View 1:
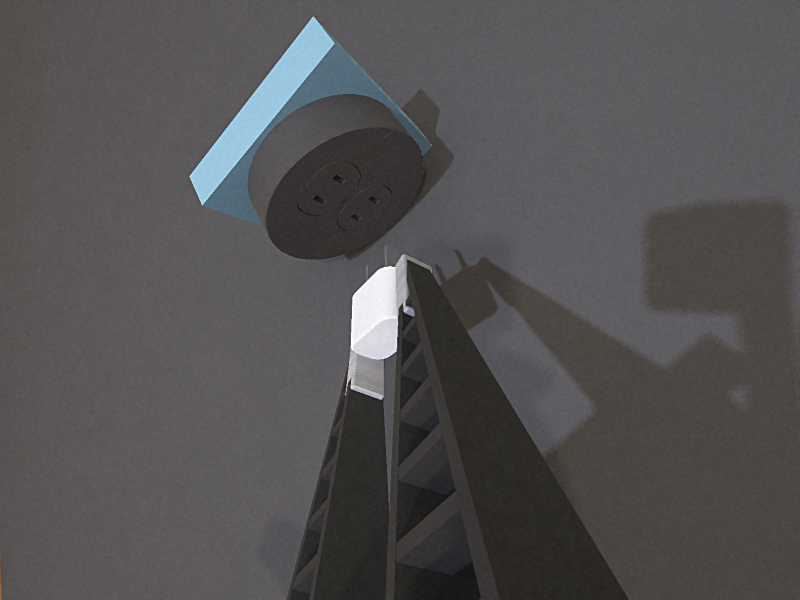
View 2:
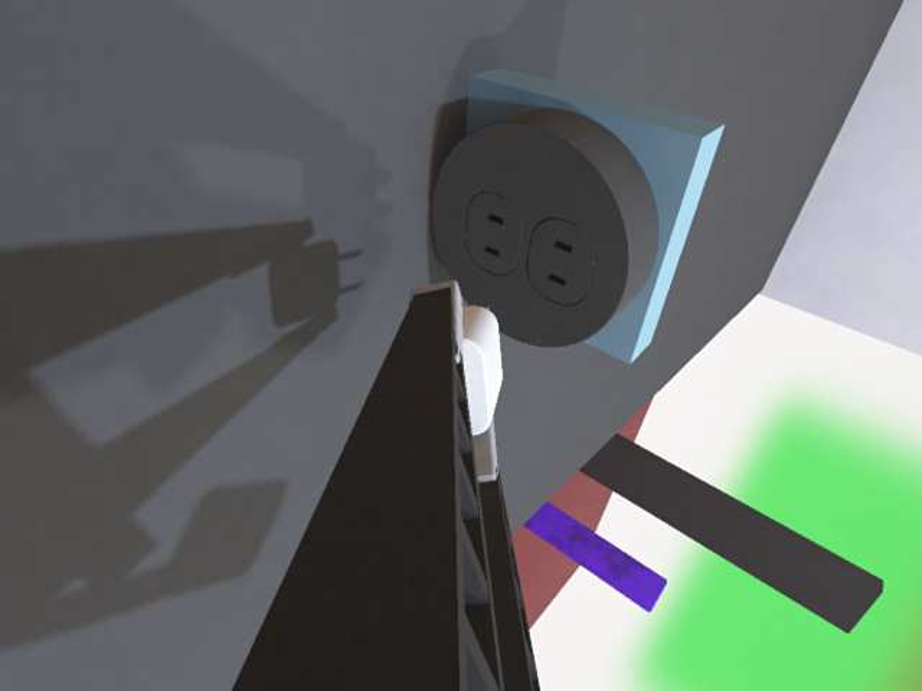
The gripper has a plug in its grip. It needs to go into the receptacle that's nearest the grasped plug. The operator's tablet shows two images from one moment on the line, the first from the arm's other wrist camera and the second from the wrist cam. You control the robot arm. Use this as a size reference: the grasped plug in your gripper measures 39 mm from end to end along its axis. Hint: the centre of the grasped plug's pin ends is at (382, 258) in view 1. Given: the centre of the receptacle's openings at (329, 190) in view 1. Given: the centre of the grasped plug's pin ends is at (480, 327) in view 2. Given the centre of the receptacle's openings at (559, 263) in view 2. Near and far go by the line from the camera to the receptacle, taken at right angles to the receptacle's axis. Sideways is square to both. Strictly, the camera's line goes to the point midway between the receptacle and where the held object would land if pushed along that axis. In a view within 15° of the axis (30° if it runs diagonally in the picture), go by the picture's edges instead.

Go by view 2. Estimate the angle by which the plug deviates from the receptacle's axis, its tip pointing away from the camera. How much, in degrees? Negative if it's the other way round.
+28
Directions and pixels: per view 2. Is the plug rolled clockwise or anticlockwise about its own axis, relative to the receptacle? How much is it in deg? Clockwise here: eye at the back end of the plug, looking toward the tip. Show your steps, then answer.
Across its tip, its midline runs from (469, 327) to (491, 327)
Matched to the receptacle, that would run from (469, 325) to (490, 329)
So it's rolled about 15° anticlockwise
Answer: 15° anticlockwise
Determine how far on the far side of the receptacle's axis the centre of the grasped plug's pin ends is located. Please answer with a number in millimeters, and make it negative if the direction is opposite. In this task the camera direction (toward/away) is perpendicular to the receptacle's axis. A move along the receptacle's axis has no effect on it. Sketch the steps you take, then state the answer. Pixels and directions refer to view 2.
View 2: tip at (480, 327), receptacle at (559, 263)
View 1: tip at (382, 258), receptacle at (329, 190)
Let g be the gap along the axis, d the offset away from view 2's camera, and s the offset downward in view 2
s ≈ 2.3 mm
In view 2 it looks 28.9 mm out along the axis: 0.62 g + 0.79 d - 0.01 s = 28.9
In view 1 it looks 3.6 mm across the axis (right is positive): 0.96 d + 0.29 s = 3.6
Solving: g = 42.8 mm, d = 3.1 mm
Answer: +3.1
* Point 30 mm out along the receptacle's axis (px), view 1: (360, 240)
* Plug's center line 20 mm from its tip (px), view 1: (383, 297)
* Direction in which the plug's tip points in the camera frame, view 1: [-0.04, -0.77, 0.63]
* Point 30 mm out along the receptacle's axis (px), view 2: (507, 299)
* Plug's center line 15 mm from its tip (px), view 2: (471, 348)
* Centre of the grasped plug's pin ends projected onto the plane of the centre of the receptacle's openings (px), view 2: (557, 272)
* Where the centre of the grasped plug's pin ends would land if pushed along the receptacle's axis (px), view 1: (335, 183)
